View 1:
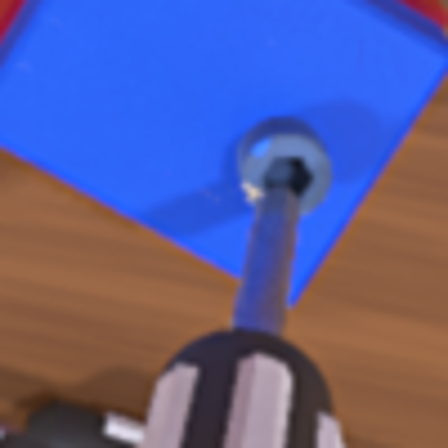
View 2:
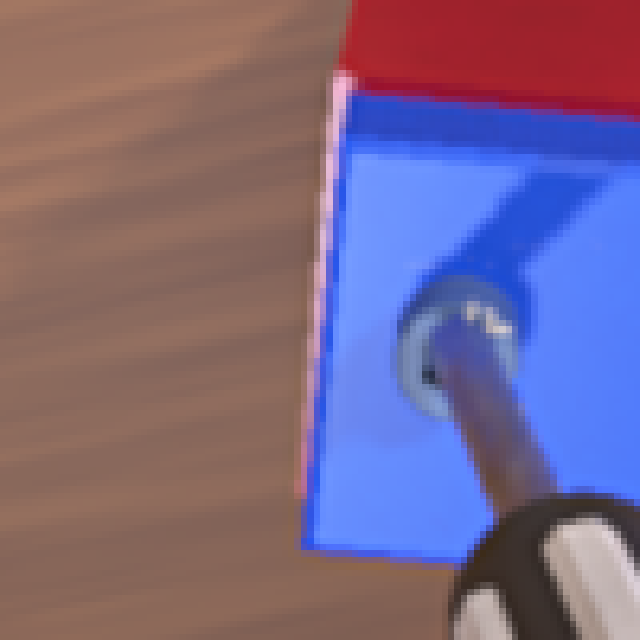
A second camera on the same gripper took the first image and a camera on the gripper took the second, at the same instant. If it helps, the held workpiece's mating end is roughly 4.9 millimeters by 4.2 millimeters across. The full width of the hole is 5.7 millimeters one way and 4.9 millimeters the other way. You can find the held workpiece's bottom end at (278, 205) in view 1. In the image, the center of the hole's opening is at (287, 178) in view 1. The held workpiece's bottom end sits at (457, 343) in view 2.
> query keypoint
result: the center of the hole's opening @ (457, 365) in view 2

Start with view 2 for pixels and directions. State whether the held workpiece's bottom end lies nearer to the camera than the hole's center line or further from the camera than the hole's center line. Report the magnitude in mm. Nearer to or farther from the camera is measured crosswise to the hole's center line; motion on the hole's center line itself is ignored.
3 mm nearer
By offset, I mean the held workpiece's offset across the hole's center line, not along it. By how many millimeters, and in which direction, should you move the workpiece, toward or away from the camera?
3 mm away from the camera
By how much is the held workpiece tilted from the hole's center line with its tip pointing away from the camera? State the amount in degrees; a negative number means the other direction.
3
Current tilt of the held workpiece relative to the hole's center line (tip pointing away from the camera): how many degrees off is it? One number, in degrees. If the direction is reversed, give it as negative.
3
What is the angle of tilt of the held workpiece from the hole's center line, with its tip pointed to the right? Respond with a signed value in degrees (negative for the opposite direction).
-8
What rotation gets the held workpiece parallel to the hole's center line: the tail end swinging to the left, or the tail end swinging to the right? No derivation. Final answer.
Left
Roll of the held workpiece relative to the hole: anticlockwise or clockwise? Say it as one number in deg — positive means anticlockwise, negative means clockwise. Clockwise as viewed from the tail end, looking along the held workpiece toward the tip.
5
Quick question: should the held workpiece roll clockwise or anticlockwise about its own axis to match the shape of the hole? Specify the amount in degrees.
5 deg clockwise
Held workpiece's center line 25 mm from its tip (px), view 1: (264, 289)
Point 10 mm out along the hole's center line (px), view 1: (297, 210)
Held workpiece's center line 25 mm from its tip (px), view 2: (505, 453)
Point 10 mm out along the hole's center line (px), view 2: (454, 413)
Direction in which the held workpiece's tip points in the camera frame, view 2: [-0.13, -0.20, 0.97]
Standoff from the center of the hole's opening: 2 mm
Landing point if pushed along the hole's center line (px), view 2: (458, 333)
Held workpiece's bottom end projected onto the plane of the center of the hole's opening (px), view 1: (276, 197)
